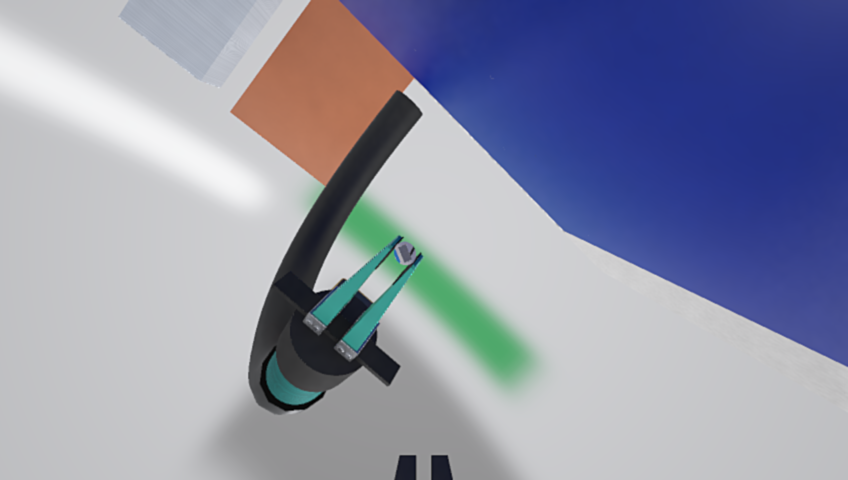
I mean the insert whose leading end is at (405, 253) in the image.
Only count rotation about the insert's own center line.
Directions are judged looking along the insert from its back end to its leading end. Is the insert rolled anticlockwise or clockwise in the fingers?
Anticlockwise

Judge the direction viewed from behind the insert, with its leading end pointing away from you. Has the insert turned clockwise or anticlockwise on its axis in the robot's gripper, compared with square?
Anticlockwise

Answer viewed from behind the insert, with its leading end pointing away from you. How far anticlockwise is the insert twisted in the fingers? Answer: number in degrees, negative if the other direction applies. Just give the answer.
26
